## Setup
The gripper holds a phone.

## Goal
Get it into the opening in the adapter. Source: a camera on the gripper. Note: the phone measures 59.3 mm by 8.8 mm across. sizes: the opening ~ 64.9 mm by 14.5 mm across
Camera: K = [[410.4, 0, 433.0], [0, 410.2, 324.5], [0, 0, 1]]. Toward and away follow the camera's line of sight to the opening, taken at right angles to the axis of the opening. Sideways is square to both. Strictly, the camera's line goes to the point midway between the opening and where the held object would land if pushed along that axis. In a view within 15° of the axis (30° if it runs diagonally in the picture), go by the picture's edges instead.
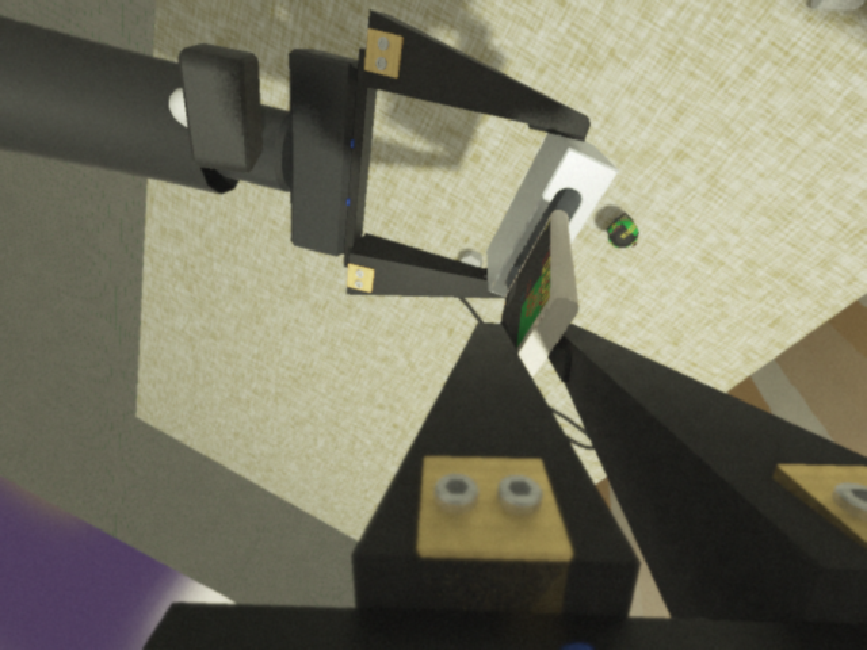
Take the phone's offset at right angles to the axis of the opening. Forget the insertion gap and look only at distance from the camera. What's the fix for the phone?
Move it toward the camera.
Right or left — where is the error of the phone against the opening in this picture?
Left
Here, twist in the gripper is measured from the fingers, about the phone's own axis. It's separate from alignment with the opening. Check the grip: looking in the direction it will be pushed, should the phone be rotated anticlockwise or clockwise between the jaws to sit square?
It should be rotated anticlockwise between the jaws.
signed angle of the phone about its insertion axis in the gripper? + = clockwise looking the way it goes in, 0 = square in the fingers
+21°
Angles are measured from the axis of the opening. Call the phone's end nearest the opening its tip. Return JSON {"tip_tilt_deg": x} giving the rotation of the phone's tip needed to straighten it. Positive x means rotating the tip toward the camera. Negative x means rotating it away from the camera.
{"tip_tilt_deg": 8}
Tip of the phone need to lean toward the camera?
Yes
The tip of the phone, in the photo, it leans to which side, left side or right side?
right
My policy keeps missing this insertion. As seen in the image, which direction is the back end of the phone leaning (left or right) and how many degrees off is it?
Left, 7 degrees
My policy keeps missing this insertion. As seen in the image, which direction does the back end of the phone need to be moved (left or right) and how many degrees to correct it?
Right, 7 degrees
